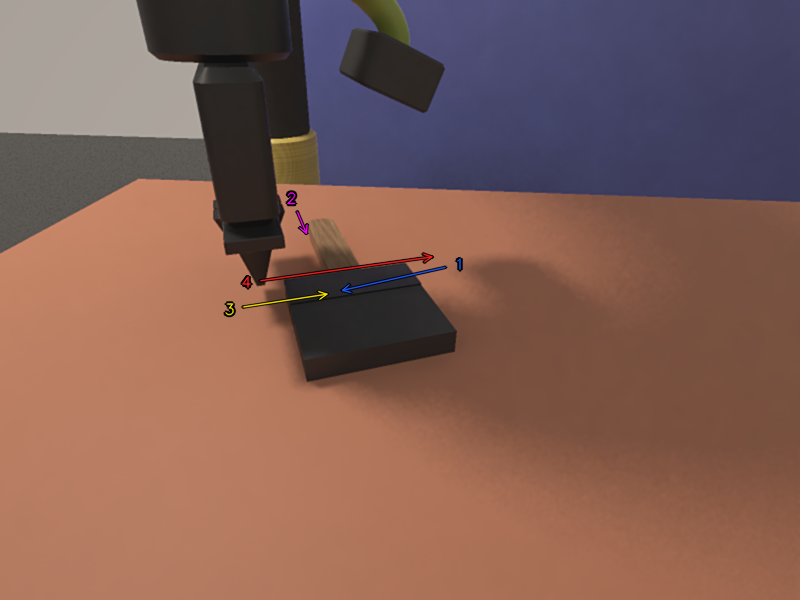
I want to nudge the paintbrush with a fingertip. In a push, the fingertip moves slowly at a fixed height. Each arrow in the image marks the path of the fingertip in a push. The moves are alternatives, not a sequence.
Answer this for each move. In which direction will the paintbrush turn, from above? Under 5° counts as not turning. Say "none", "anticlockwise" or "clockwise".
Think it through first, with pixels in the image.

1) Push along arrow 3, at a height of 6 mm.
Center of mass: [352, 291]
Path: [243, 307] to [326, 294]
Looking along the push, its line passes 1 mm left of the center of mass.
That leaves almost no lever to turn it.
Answer: none

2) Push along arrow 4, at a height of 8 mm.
Center of mass: [352, 291]
Path: [260, 280] to [431, 256]
Looking along the push, its line passes 23 mm left of the center of mass.
Pushing on the left turns it clockwise.
Answer: clockwise
